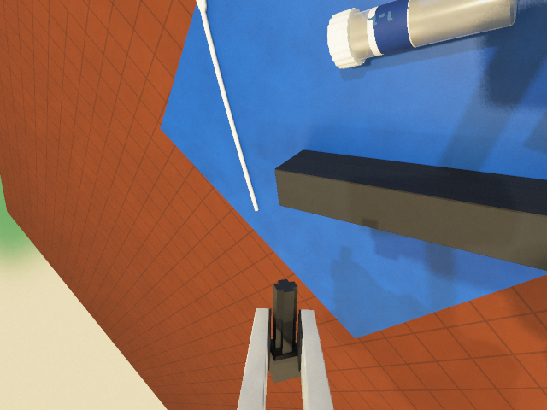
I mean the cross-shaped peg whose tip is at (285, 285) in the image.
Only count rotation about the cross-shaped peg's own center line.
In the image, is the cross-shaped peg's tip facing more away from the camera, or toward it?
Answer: Toward

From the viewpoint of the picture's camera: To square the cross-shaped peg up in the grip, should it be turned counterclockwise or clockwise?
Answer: Clockwise
